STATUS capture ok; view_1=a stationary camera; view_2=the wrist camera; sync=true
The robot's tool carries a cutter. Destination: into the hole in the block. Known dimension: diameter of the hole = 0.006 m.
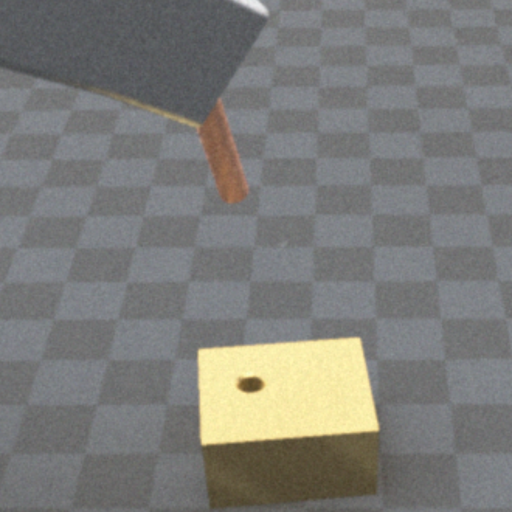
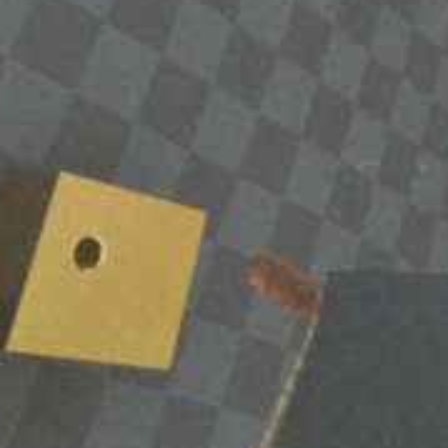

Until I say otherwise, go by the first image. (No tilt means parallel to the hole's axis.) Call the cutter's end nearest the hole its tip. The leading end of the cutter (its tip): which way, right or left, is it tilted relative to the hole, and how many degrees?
Right, 9.7°
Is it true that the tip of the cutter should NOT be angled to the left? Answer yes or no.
no
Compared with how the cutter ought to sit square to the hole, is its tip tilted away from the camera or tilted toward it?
Away from the camera
